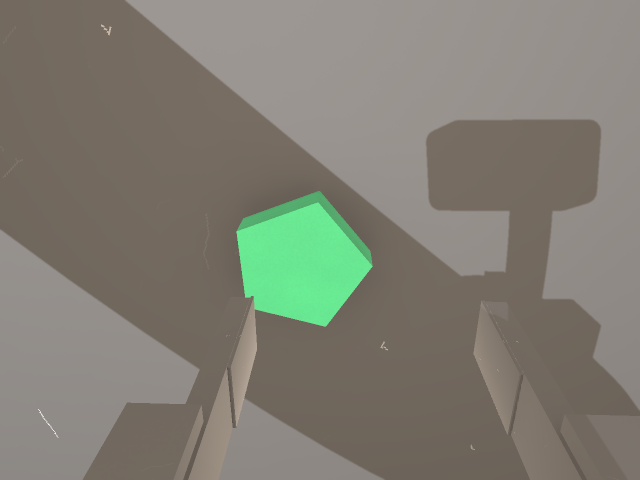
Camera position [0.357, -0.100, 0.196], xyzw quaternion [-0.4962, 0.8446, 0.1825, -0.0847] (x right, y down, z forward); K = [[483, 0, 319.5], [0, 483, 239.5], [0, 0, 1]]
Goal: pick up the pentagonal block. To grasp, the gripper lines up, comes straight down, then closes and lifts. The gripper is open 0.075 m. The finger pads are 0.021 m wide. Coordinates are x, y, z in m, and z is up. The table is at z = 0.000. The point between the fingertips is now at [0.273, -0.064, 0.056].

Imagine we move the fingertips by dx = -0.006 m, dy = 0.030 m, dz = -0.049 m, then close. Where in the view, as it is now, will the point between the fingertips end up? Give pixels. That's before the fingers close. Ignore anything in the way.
[307, 300]

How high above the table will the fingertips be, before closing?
0.007 m

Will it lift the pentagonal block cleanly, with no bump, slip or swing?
Yes

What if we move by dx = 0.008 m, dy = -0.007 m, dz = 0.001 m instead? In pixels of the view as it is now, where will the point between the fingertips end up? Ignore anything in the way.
[372, 300]
